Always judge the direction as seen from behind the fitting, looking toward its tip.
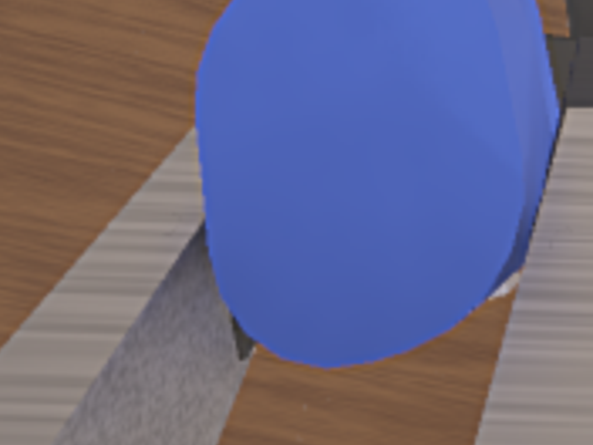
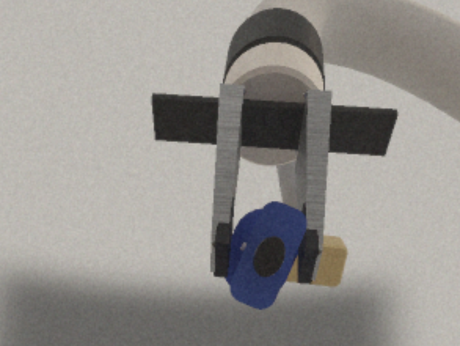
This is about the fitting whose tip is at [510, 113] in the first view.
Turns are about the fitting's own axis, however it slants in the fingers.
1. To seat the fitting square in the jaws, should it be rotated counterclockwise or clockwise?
clockwise
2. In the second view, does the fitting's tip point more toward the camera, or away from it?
toward
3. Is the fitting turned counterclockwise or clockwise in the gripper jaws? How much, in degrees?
counterclockwise, 18 degrees
